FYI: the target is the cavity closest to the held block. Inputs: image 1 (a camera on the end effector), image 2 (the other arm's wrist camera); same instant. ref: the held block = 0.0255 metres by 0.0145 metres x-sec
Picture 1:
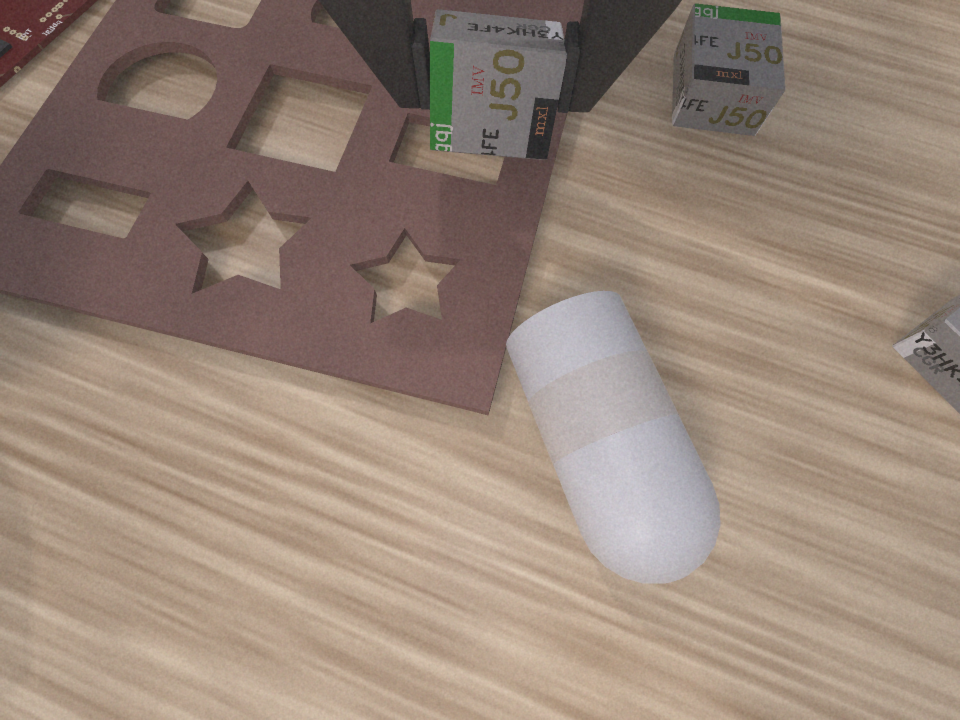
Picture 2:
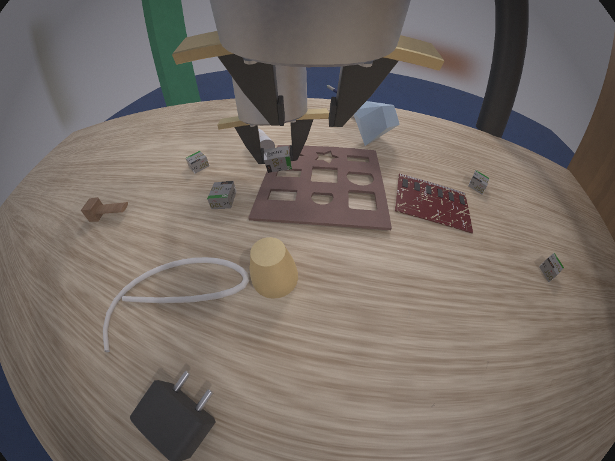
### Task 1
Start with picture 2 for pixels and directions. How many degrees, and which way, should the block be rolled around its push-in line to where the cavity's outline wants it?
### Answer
13° clockwise.

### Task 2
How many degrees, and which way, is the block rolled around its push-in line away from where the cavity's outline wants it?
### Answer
13° counterclockwise.

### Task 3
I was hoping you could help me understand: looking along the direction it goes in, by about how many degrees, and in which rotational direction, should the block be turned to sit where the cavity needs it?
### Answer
13° clockwise

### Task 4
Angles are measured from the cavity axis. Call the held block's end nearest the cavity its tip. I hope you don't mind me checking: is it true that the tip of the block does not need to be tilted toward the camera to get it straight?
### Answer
No

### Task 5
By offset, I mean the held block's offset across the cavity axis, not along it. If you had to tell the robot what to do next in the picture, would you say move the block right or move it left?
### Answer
I'd say move it right.

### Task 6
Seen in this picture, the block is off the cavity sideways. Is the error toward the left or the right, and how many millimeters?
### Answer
Toward the left, 9 mm

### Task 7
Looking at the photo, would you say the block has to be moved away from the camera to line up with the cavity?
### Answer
No

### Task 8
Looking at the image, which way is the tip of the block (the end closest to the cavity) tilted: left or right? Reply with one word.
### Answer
right

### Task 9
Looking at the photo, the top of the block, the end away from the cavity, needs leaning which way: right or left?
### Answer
right

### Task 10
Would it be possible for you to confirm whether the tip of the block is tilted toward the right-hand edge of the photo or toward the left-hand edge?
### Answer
It is tilted toward the right-hand edge.
